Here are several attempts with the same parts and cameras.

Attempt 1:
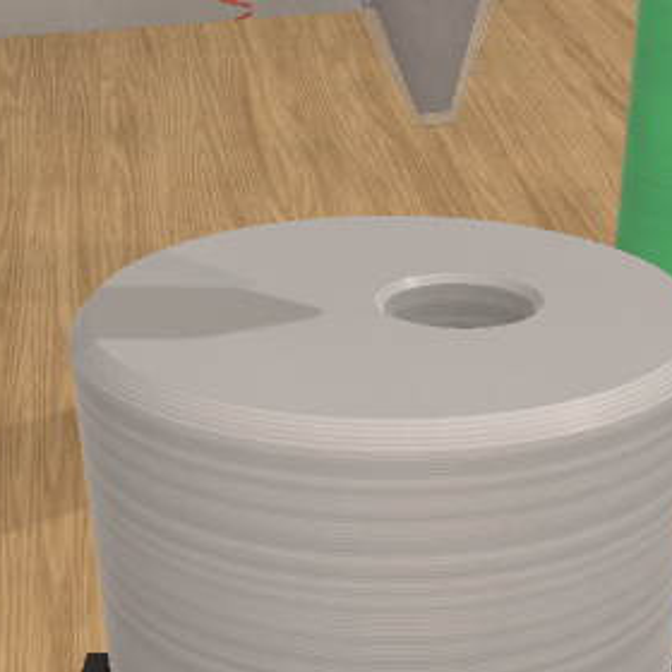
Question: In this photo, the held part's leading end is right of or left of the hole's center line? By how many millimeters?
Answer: left, 2 mm

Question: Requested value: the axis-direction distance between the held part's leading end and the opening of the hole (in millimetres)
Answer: 11 mm

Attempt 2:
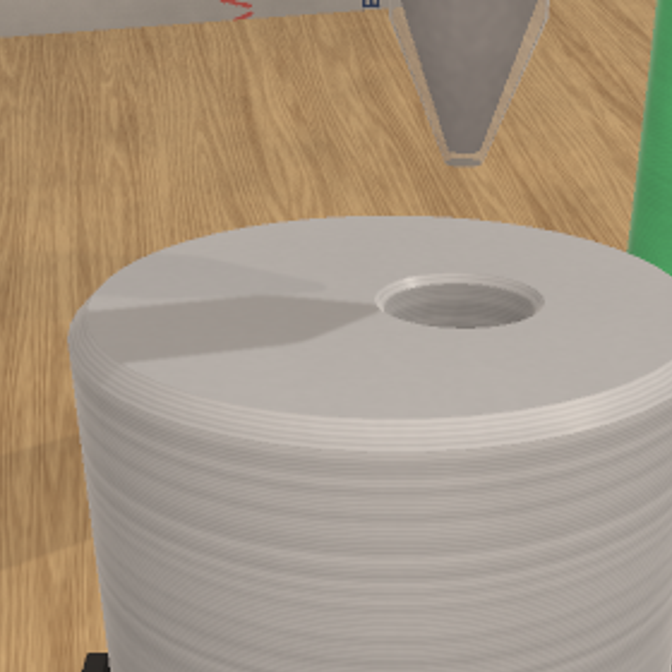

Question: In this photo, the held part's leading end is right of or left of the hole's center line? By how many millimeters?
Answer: 0 mm

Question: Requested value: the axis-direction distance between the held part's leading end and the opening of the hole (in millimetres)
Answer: 9 mm

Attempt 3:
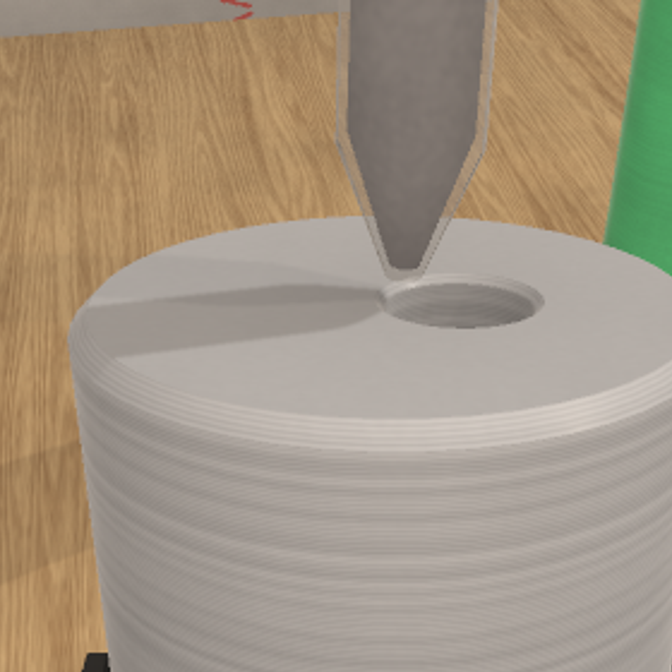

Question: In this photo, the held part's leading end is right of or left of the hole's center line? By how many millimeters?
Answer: left, 4 mm

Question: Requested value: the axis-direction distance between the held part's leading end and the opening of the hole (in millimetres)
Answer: 1 mm

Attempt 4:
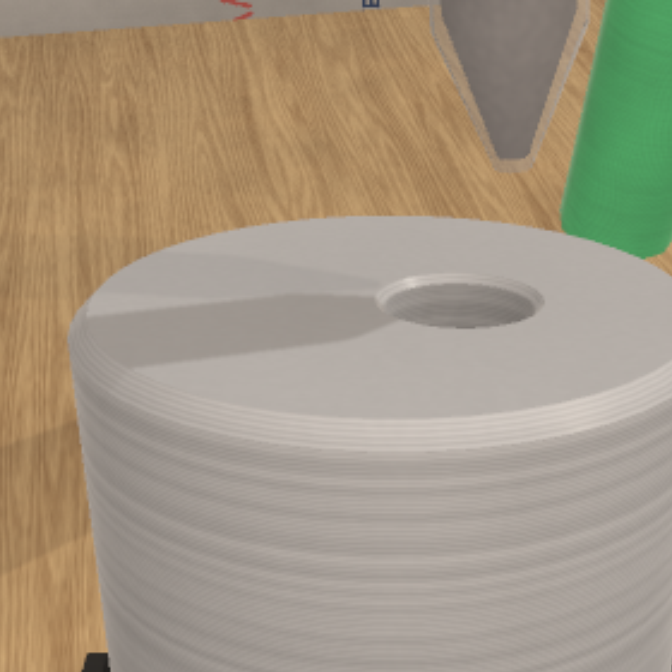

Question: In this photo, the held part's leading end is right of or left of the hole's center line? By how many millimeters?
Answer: right, 3 mm

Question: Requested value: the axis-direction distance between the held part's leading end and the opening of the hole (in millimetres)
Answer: 9 mm

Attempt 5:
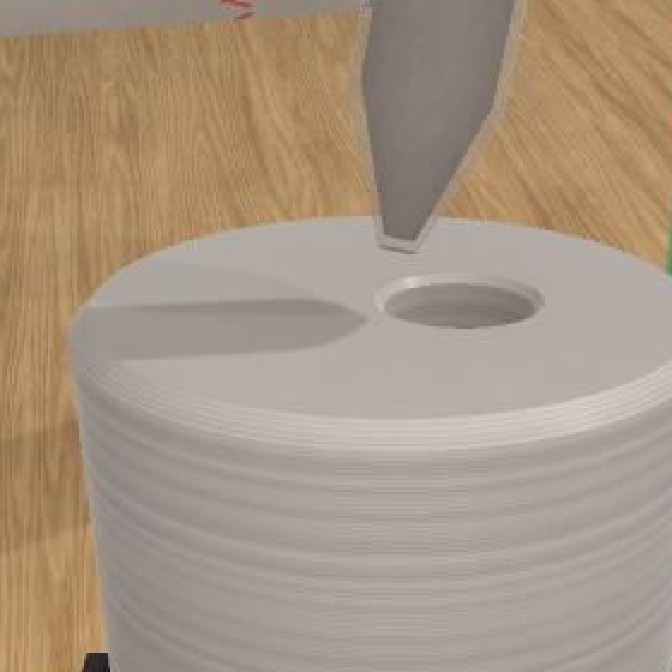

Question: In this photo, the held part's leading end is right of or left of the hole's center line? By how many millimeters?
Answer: left, 4 mm

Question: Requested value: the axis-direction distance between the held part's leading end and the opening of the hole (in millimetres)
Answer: 4 mm

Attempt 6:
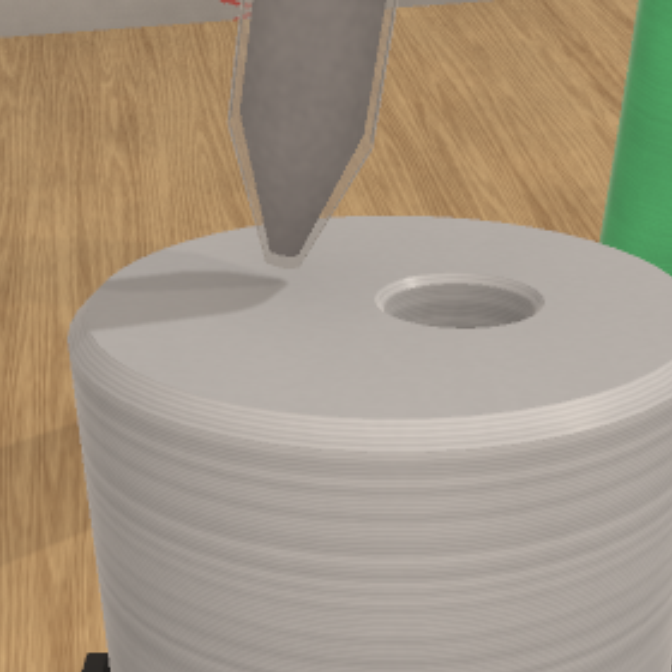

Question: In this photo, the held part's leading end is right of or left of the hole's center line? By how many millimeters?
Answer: left, 12 mm

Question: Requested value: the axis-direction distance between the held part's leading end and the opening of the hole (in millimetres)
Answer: 1 mm

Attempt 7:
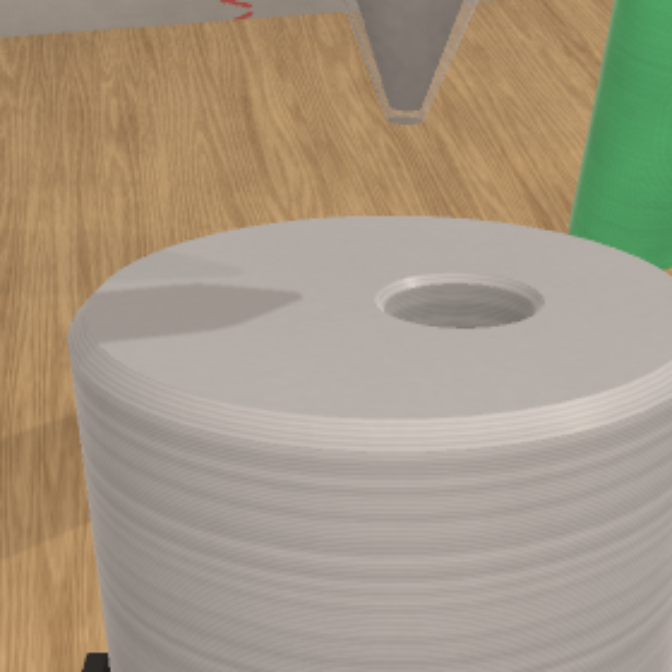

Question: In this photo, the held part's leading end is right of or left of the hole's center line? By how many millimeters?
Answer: left, 4 mm

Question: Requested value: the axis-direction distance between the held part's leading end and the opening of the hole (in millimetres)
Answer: 11 mm

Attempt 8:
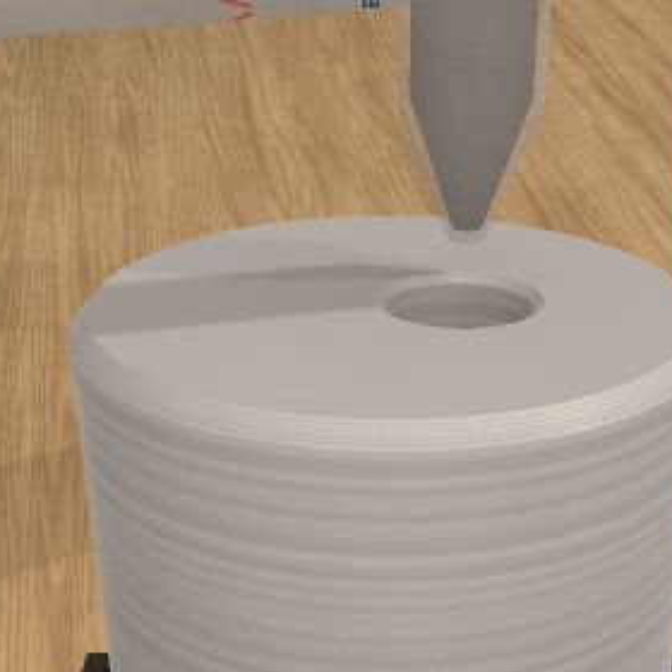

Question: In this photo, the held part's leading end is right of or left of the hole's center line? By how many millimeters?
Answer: 0 mm

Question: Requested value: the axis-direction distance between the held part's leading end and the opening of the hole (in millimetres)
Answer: 3 mm
